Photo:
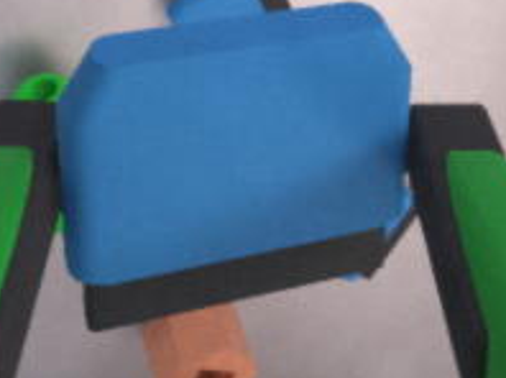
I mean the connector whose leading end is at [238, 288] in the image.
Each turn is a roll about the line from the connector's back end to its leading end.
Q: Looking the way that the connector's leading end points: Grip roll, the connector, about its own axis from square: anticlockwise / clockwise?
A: Anticlockwise
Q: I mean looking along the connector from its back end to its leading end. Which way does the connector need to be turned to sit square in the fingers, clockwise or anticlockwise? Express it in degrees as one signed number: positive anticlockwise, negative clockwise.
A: -18
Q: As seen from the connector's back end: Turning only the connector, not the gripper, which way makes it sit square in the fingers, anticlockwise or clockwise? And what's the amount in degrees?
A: Clockwise, 18°
